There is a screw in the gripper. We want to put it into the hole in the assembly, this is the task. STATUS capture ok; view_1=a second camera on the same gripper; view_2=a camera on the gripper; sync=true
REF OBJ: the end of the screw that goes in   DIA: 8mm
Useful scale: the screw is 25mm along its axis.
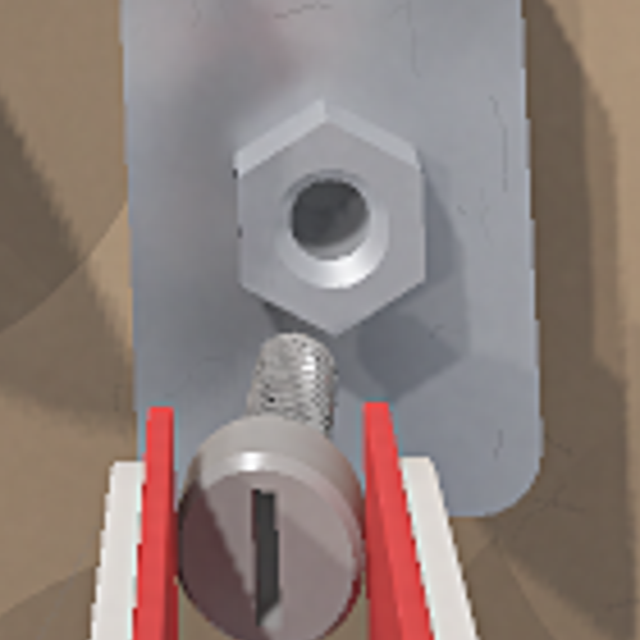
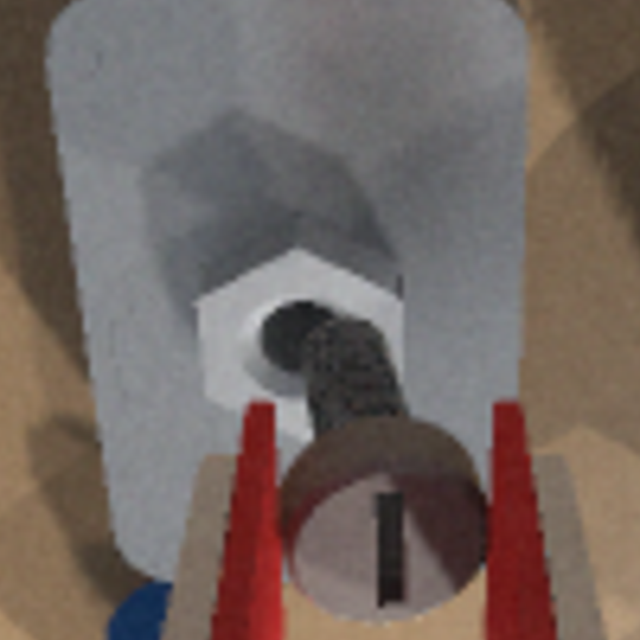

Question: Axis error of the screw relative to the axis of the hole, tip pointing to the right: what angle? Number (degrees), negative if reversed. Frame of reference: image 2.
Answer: -9
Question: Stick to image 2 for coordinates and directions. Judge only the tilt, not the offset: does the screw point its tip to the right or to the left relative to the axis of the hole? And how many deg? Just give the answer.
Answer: 9 deg left
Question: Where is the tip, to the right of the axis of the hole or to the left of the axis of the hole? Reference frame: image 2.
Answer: right
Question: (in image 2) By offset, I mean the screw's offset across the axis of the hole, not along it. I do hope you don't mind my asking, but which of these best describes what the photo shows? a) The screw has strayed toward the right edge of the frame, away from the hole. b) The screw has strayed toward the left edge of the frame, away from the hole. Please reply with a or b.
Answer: a
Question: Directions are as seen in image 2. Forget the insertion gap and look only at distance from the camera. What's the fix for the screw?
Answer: Move it away from the camera.
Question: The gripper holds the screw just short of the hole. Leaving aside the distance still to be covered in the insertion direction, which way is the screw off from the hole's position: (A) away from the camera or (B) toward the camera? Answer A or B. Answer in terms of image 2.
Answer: B
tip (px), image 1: [296, 372]
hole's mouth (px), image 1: [331, 228]
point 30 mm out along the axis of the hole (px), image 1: [361, 397]
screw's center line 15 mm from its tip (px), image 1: [279, 473]
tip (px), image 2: [345, 353]
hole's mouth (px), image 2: [301, 348]
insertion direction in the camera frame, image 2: [0.00, -0.50, 0.87]
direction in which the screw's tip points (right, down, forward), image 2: [-0.15, -0.49, 0.86]
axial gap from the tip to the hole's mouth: 12.4 mm
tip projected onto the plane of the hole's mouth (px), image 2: [348, 279]
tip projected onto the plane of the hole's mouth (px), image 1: [289, 304]
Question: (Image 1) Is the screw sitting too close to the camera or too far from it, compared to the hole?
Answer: Too far
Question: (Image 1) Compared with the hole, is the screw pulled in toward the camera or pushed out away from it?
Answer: Pushed out
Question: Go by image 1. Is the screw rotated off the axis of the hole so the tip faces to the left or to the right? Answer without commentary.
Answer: right
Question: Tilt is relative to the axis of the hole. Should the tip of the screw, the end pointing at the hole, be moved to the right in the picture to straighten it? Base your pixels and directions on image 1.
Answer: No
